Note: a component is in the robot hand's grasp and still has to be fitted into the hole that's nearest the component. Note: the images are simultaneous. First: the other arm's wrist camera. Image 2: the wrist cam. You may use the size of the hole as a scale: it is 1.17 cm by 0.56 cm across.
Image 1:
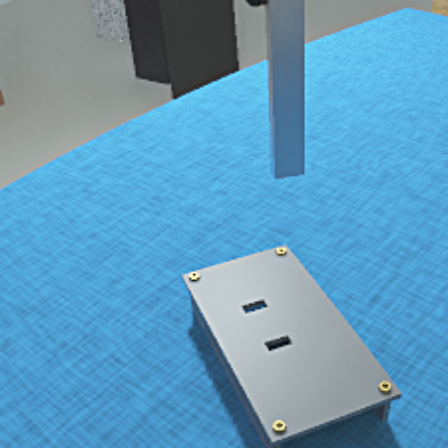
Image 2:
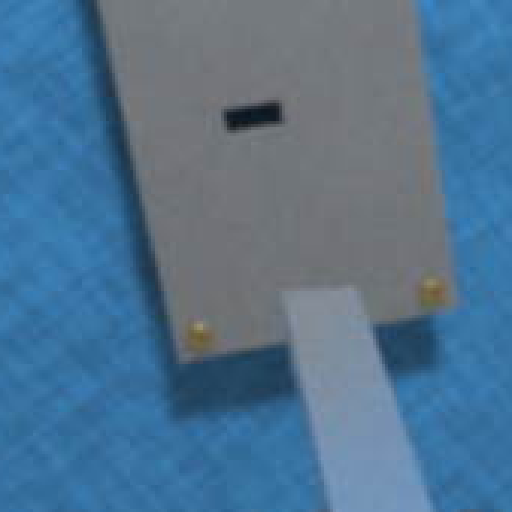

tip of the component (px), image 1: (287, 174)
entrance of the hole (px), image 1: (278, 343)
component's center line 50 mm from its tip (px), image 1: (285, 46)
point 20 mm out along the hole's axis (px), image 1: (277, 311)
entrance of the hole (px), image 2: (253, 119)
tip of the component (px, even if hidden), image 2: (318, 302)
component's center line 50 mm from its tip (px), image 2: (364, 466)
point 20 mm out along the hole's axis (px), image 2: (259, 150)
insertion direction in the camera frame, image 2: [-0.14, -0.36, 0.92]
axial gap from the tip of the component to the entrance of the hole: 88.7 mm
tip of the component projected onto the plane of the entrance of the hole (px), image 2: (278, 126)
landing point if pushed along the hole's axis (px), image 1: (289, 343)
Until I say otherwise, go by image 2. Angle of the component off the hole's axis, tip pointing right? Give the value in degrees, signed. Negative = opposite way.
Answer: -1.2
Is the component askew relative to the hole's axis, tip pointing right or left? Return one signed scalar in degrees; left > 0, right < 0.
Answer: 1.2
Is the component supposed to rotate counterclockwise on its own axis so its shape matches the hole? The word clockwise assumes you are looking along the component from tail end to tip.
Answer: yes
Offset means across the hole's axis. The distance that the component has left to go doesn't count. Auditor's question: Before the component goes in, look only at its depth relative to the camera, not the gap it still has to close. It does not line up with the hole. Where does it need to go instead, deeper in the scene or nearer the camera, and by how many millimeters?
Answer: Nearer the camera, 2.6 mm
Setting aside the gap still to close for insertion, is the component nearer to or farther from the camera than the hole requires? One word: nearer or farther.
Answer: farther
